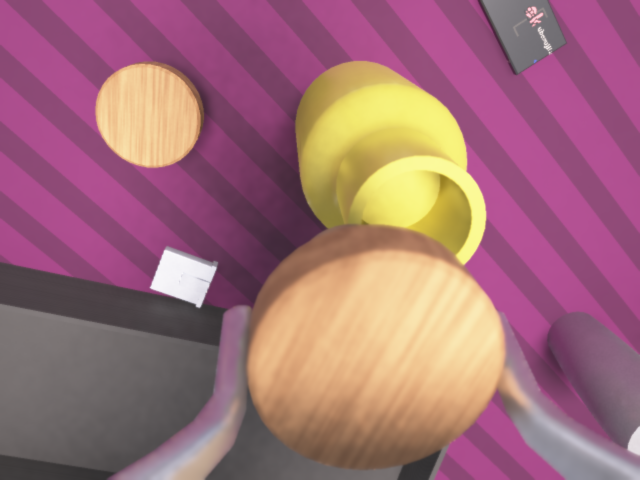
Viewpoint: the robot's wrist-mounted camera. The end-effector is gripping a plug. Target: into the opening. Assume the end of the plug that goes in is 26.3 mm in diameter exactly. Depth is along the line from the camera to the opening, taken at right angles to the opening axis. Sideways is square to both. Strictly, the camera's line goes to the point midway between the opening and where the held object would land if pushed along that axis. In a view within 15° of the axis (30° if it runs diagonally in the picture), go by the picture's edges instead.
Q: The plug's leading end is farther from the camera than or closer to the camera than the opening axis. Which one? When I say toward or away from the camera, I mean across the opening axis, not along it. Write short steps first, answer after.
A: Leading end at (349, 275), opening at (416, 224)
Gap along the axis ≈ 28.1 mm
Pushed straight in, it lands at (336, 222)
Its miss has a component of 32.5 px closer to the camera
Scale that way ≈ 3.91 px/mm
Offset = 32.5 / 3.91 = 8.3 mm
So: Closer

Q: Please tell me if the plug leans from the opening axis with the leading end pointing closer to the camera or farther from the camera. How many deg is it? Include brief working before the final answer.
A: If it were straight, the plug would be seen about 27° from end-on
It's seen about 27° from end-on
Its tail end leans 27 - 27 = 0°
So: 0°

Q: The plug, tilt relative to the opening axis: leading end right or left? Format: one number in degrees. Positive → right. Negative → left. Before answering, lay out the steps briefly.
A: Leading end at (349, 275)
30 mm back along its center line: (377, 367)
If it were straight, that would be at (371, 367)
The difference has a component of 5.3 px right
At about 6.98 px/mm, that's 5.3 / 6.98 = 0.8 mm
Its tail end leans asin(0.8 / 30) = 2° that way, so its leading end points left
So: -2
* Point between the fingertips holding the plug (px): (364, 315)
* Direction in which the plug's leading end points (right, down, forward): [-0.09, -0.38, 0.92]
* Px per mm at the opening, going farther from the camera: 3.8
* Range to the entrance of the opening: 14.0 cm
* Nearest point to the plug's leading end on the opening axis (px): (448, 276)
